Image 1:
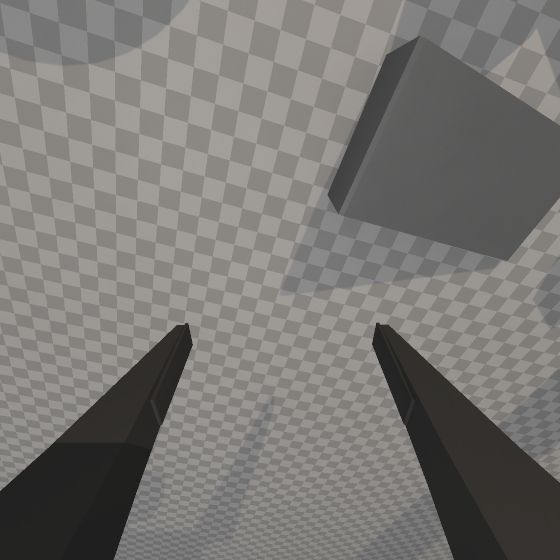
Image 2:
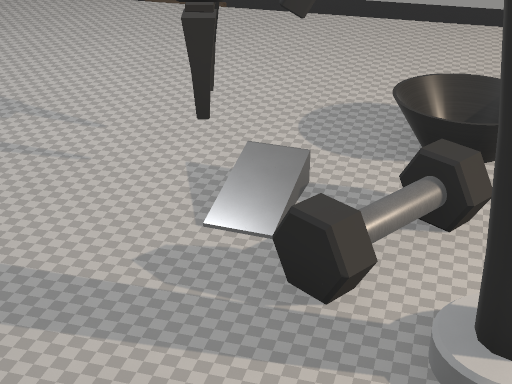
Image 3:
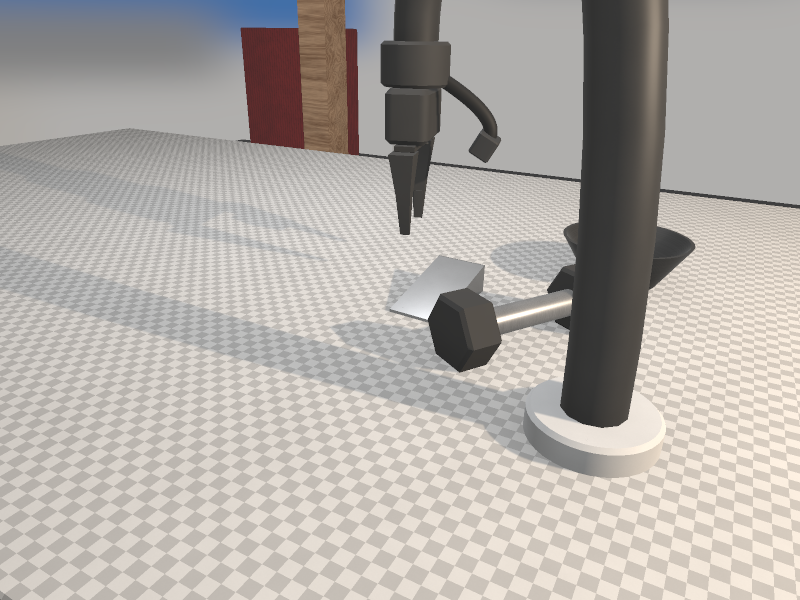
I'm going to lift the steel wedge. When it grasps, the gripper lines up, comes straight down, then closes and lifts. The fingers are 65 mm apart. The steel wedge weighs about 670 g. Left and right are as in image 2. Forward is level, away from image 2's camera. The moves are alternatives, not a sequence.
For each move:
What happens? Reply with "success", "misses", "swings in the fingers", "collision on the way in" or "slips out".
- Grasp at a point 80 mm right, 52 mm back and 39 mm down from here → slips out
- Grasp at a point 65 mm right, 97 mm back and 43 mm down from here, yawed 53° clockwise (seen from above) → slips out
